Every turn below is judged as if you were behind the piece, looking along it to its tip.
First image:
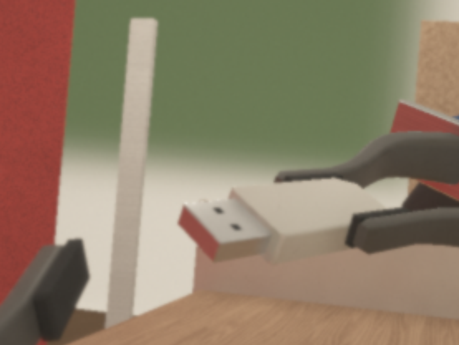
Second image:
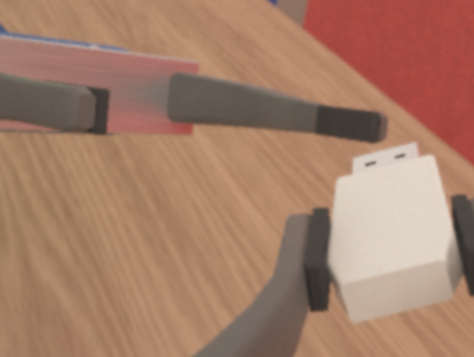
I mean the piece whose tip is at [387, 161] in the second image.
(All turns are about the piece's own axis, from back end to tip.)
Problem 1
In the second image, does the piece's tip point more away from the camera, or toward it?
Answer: away
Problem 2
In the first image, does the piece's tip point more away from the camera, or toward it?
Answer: toward
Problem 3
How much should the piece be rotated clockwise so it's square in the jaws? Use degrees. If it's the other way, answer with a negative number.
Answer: 9.7
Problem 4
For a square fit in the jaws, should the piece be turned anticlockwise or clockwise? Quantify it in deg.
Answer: 9.7 degrees clockwise
